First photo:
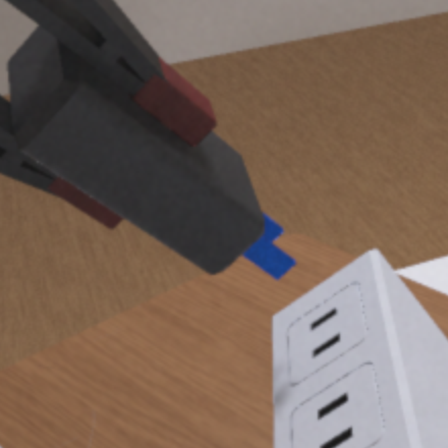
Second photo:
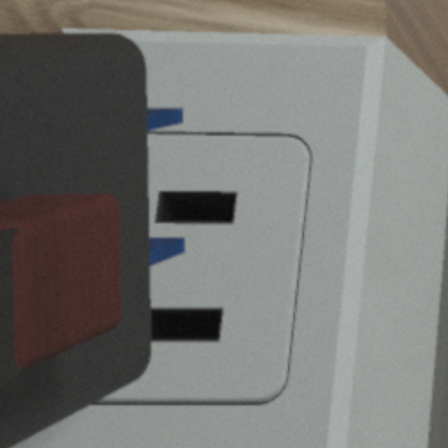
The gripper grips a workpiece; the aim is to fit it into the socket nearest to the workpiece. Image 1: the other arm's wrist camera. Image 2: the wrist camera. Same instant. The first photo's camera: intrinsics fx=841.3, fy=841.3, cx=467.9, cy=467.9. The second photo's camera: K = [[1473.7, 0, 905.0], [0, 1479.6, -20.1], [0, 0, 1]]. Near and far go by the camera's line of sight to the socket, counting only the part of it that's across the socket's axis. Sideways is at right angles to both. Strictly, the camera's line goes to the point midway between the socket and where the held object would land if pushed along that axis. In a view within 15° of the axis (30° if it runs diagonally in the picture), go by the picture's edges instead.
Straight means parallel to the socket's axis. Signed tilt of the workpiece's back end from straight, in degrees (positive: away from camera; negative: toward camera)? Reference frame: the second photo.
+2°

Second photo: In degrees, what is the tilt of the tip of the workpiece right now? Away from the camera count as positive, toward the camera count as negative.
-2°

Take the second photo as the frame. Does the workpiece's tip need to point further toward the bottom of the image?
Yes

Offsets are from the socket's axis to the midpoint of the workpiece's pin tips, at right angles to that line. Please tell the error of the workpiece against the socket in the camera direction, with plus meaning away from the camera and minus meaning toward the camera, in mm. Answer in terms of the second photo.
-1 mm

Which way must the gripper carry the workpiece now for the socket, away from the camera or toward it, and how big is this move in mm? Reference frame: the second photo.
Away from the camera, 1 mm.

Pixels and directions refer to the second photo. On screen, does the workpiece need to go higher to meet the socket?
No

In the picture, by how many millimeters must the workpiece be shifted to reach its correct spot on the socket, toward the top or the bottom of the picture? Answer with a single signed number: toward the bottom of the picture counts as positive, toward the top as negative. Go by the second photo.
+7 mm

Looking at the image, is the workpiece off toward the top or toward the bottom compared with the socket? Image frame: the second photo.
It's off toward the top of the image.
